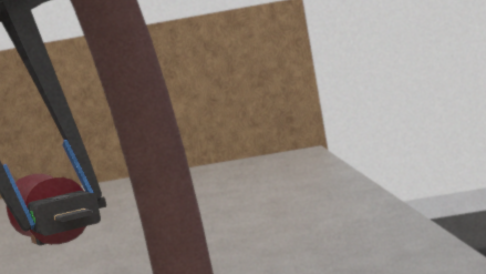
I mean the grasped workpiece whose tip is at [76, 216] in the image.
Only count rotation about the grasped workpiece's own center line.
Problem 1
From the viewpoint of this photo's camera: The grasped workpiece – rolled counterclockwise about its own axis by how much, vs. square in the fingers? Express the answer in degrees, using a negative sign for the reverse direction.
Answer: -9
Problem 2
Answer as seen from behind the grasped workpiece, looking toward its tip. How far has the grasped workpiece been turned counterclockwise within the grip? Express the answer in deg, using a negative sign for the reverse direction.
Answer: +9
